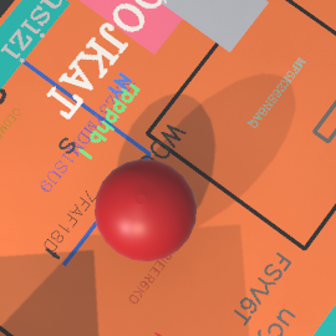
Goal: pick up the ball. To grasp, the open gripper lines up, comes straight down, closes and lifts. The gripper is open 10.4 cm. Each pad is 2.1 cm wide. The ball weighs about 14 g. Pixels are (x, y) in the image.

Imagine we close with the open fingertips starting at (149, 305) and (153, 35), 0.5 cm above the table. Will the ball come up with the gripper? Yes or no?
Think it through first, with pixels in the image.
Way in: clear.
The fingers overlap it by 3.0 cm from their tips.
Width at the pads: 3.5 cm
Once gripped, the pads press on it head-on.
Weight: about 14 g
Center of mass: (146, 210), 0.1 cm horizontally from the middle of where it's gripped
The pads can hold that.
Answer: Yes
